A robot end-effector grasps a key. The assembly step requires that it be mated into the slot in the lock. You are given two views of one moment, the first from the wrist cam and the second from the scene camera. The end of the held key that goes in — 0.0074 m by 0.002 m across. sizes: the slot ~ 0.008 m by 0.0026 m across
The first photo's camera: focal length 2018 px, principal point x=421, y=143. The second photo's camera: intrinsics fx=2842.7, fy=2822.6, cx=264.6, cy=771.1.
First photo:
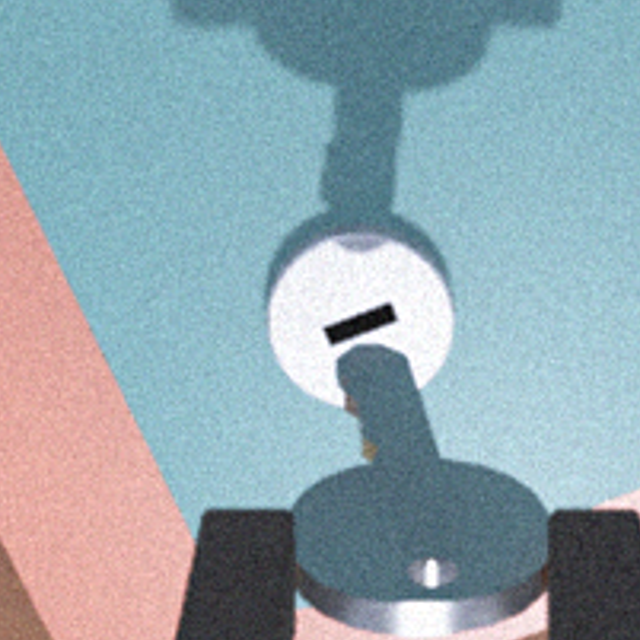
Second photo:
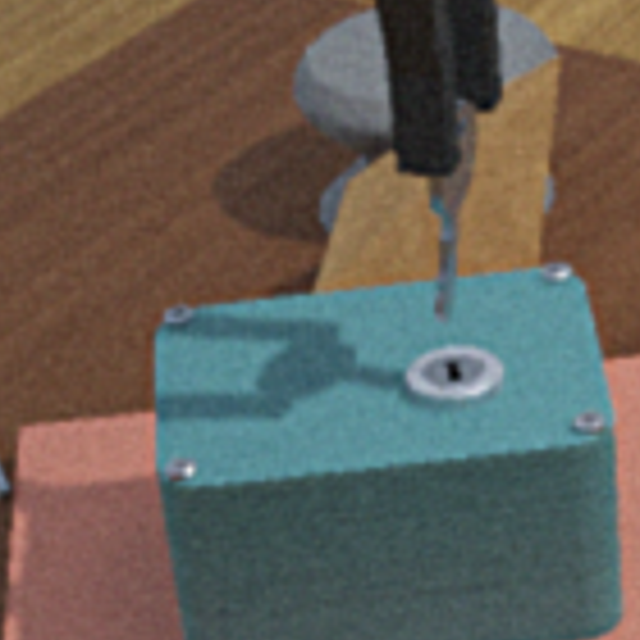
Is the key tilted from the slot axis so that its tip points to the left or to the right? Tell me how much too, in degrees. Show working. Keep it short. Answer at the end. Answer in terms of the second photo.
Tip at x=443, y=321
30 mm back along its center line: x=451, y=180
If it were straight, that would be at x=432, y=188
The difference has a component of 20.3 px to the right
At about 5.1 px/mm, that's 20.3 / 5.1 = 4.0 mm
Its back end leans asin(4.0 / 30) = 8° that way, so its tip points to the left
=> 8° left

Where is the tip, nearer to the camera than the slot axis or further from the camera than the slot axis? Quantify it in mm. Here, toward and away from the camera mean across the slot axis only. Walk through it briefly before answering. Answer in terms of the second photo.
The second photo: tip at x=443, y=321, slot at x=453, y=370
The first photo: tip at x=366, y=351, slot at x=360, y=324
Let g be the gap along the axis, d the offset away from the second photo's camera, and s the offset to the right in the second photo
s ≈ -1.2 mm
In the second photo it looks 10.2 mm out along the axis: 0.86 g + 0.51 d = 10.2
In the first photo it looks 0.8 mm across the axis (right is positive): 0.91 d + 0.42 s = 0.8
Solving: g = 11.0 mm, d = 1.4 mm
=> 1.4 mm further

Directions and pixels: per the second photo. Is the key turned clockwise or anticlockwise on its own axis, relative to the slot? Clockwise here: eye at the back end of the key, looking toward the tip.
Clockwise

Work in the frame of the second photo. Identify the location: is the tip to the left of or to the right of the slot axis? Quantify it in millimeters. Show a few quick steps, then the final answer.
Tip at x=443, y=321, slot at x=453, y=370
Gap along the axis ≈ 11.0 mm
Pushed straight in, it lands at x=447, y=367
Its miss has a component of 5.8 px to the left
Scale that way ≈ 4.89 px/mm
Offset = 5.8 / 4.89 = 1.2 mm
=> 1.2 mm left

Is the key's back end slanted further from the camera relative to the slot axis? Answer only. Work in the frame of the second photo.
Yes
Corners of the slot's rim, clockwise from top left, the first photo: x=320, y=326, x=391, y=299, x=401, y=321, x=330, y=348
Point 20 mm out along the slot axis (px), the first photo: x=354, y=403
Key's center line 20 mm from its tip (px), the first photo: x=395, y=453
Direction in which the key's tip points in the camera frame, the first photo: [-0.15, -0.37, 0.92]
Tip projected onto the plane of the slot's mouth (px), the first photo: x=369, y=310

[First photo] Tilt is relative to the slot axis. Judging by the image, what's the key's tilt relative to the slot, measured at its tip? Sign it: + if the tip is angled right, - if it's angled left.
-9°

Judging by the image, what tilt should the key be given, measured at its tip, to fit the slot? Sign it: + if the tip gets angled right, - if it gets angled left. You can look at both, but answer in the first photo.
9°
